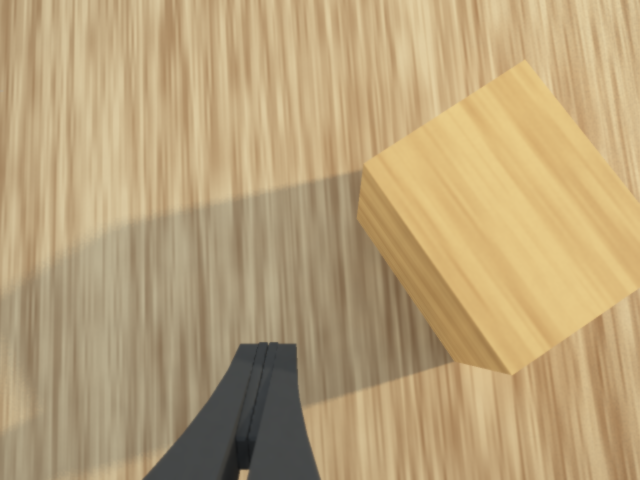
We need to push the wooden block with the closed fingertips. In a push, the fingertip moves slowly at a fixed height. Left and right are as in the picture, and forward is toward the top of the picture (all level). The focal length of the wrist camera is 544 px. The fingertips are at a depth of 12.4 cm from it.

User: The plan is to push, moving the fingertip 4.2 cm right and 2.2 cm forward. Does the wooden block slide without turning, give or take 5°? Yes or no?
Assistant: Yes

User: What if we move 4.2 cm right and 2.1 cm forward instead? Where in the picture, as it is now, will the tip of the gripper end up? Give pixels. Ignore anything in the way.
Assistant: (452, 263)

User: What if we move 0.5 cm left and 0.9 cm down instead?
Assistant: (252, 353)

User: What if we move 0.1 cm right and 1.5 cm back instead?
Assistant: (273, 425)

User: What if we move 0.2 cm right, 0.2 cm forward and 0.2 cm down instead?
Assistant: (277, 344)

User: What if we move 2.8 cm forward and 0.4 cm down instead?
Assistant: (275, 236)
